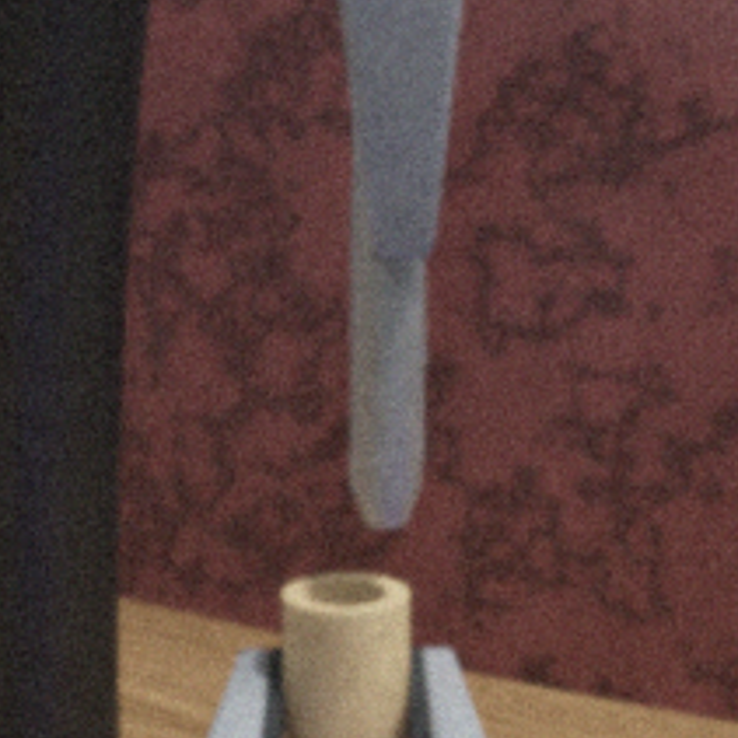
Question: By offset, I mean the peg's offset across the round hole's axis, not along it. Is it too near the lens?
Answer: No

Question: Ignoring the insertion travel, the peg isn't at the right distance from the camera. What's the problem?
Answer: It's too far from the camera.

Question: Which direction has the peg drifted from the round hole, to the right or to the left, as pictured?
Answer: It has drifted to the right.

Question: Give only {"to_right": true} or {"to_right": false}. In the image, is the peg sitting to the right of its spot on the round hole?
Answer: {"to_right": true}

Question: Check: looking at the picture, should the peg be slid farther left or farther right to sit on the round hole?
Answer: Farther left
